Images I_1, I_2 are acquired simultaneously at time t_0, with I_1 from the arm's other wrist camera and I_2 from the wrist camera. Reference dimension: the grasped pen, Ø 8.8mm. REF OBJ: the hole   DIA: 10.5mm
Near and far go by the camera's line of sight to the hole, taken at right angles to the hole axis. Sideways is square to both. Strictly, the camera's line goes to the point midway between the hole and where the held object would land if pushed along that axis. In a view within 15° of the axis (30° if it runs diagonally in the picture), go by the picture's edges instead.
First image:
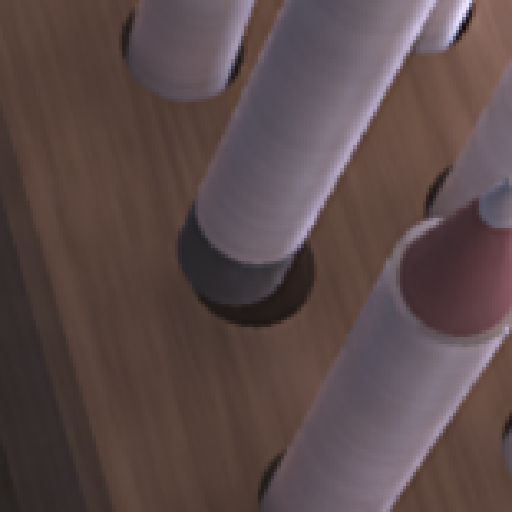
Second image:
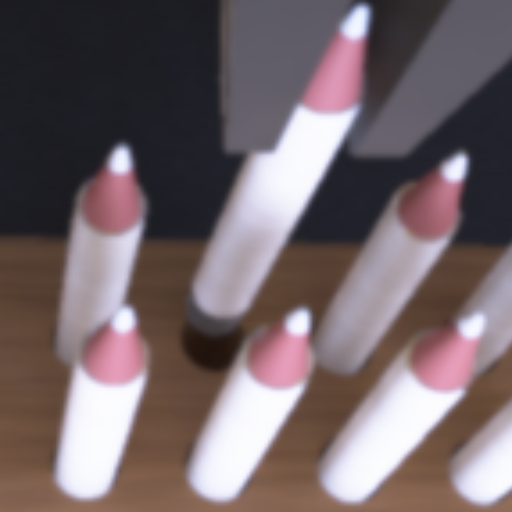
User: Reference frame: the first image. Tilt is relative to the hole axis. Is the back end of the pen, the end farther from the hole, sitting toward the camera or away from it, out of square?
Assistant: Away from it
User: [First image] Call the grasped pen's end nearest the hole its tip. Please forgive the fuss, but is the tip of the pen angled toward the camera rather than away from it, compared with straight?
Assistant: Yes
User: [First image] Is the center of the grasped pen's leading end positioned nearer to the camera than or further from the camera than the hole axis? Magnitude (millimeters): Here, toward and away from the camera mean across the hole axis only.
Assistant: nearer, 2.4 mm
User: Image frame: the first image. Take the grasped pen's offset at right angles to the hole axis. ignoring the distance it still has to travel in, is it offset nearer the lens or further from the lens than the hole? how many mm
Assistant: nearer the lens, 2.4 mm
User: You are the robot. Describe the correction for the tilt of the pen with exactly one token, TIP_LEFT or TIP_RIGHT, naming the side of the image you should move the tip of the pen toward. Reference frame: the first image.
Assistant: TIP_RIGHT
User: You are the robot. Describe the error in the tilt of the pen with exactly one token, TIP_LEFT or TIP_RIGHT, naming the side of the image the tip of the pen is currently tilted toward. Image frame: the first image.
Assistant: TIP_LEFT
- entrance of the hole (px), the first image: (251, 266)
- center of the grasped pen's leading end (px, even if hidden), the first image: (229, 257)
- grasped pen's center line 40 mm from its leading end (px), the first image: (343, 31)
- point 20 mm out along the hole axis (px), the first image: (291, 170)
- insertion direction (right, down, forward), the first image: [-0.06, 0.42, 0.91]
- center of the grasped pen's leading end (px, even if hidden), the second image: (213, 309)
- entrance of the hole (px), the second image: (213, 340)
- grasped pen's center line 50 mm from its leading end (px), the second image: (274, 184)
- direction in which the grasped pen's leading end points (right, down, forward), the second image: [-0.05, 0.34, 0.94]
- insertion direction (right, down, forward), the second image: [-0.04, 0.39, 0.92]
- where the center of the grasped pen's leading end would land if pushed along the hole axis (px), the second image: (207, 322)
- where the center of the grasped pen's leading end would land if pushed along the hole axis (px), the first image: (219, 283)
